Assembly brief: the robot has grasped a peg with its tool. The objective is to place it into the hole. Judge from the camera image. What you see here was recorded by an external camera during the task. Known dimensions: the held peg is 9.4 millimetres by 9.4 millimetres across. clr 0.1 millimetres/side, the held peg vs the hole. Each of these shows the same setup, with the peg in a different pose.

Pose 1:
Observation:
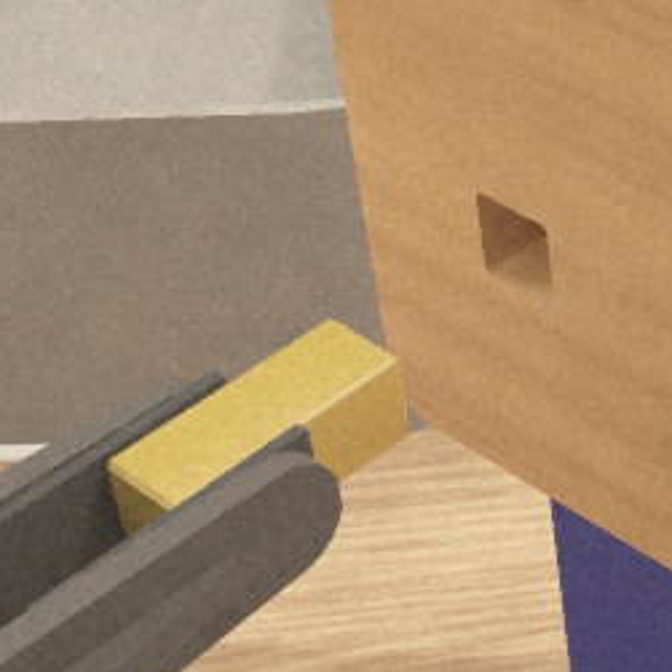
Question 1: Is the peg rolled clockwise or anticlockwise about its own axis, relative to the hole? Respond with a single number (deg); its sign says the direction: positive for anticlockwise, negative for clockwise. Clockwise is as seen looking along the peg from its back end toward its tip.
-1
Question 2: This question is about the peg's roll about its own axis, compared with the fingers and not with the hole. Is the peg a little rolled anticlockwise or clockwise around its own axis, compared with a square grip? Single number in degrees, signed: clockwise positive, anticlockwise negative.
-1
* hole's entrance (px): [515, 249]
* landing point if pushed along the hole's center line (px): [540, 263]
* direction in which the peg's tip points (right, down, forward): [0.65, -0.55, 0.52]
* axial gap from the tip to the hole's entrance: 2.17 cm

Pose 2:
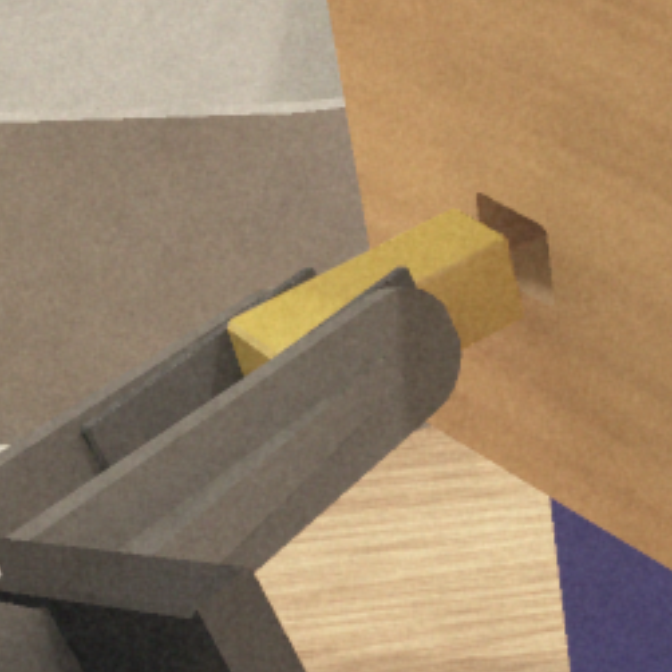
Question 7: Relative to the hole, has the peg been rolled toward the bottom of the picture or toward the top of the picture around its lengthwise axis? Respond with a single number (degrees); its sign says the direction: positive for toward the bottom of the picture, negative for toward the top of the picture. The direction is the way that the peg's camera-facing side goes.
-9
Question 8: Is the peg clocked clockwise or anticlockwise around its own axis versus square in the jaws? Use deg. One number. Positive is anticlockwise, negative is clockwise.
-15
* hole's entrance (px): [515, 249]
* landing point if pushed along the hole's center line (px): [506, 251]
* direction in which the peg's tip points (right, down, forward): [0.77, -0.49, 0.41]
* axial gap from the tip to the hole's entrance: 0.20 cm

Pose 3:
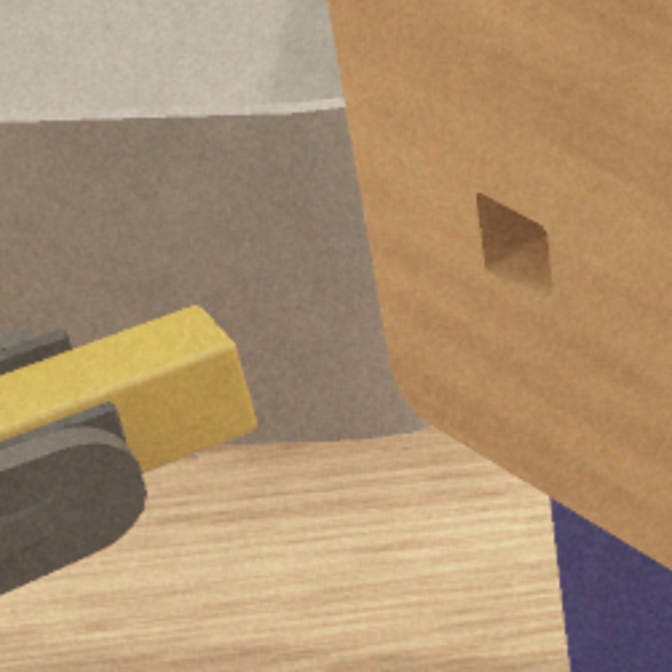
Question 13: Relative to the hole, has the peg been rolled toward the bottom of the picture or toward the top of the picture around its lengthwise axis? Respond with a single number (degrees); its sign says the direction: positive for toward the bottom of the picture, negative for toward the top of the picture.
-9
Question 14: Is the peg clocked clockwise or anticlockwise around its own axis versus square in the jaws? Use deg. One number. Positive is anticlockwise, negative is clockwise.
9
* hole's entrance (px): [515, 249]
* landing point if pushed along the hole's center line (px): [480, 206]
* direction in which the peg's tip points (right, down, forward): [0.85, -0.39, 0.36]
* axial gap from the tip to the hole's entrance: 3.13 cm

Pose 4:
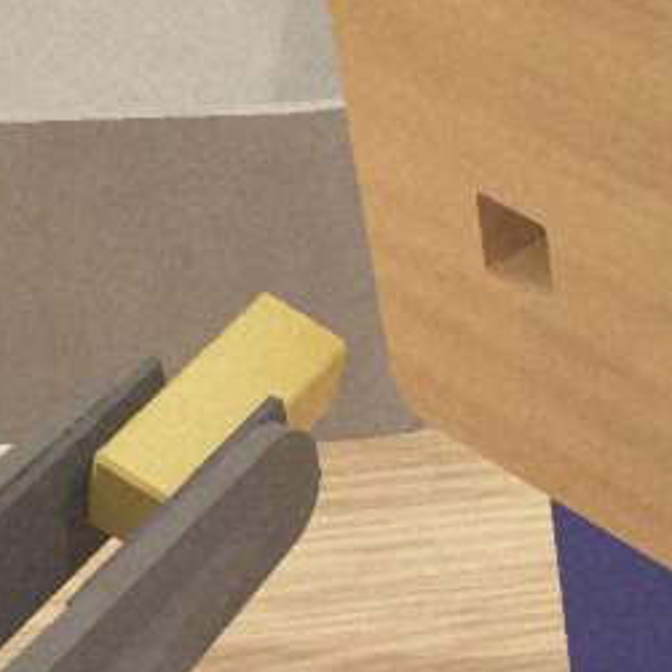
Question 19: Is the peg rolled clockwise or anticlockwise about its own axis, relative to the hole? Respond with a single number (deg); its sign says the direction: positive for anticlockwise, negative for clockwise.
-21
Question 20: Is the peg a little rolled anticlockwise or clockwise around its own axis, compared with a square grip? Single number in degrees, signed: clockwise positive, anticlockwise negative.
21
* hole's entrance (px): [515, 249]
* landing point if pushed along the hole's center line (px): [481, 231]
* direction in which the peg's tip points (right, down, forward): [0.42, -0.64, 0.64]
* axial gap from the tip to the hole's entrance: 2.33 cm

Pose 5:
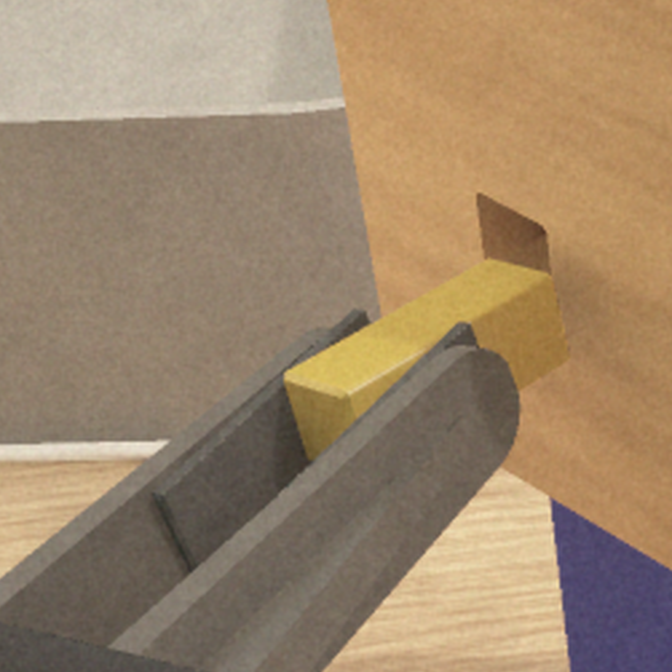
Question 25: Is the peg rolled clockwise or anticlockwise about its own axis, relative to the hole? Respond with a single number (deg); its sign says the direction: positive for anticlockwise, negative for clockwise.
14
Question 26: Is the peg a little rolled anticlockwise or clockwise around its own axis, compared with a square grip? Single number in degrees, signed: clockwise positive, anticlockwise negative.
1
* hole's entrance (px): [515, 249]
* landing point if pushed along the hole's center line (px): [554, 292]
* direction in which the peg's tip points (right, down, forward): [0.66, -0.50, 0.56]
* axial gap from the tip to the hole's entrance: 0.31 cm

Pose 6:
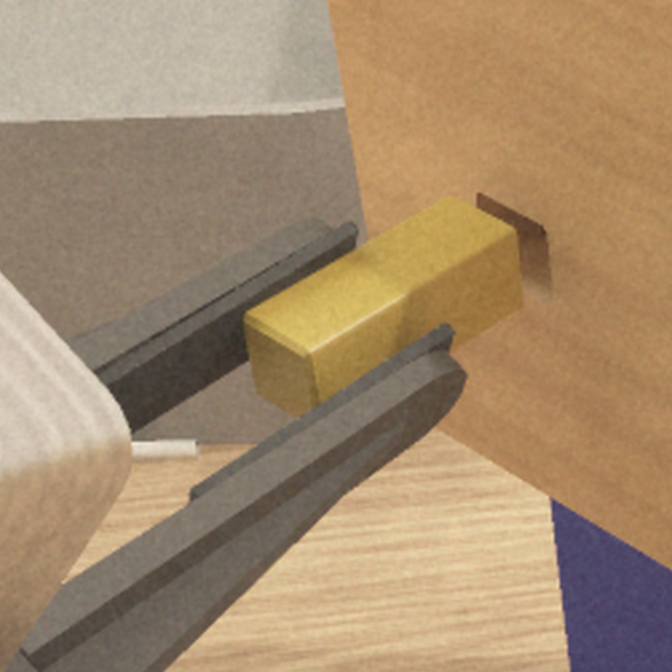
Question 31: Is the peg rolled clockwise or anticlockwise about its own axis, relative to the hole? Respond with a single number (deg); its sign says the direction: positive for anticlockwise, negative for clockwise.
1
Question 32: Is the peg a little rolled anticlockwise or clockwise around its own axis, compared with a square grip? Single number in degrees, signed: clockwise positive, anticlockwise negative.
-26
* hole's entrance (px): [515, 249]
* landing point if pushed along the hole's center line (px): [513, 234]
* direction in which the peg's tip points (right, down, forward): [0.66, -0.52, 0.54]
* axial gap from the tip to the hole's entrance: 0.32 cm

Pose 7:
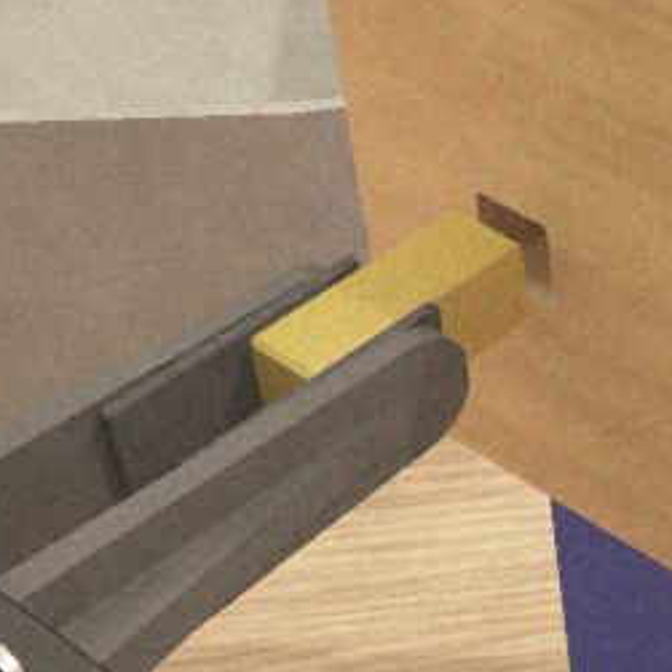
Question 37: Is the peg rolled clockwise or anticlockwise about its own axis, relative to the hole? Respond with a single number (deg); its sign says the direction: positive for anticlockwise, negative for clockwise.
0
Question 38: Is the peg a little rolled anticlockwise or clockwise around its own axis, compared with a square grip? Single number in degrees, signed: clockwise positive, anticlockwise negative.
0
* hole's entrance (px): [515, 249]
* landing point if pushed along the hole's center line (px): [515, 249]
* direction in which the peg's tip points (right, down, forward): [0.65, -0.55, 0.52]
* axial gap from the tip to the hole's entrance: 0.28 cm

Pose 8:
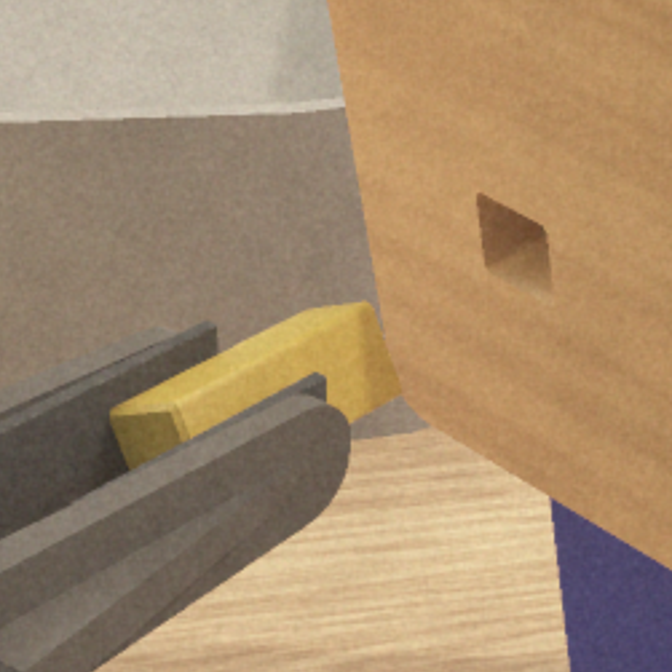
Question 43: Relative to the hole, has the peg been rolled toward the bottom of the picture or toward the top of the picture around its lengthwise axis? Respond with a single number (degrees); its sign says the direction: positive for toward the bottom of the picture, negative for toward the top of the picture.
-27
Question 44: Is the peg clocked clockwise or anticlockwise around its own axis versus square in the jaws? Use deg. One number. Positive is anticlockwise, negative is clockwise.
27
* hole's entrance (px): [515, 249]
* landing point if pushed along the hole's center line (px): [495, 259]
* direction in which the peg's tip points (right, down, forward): [0.54, -0.45, 0.72]
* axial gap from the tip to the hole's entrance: 1.83 cm
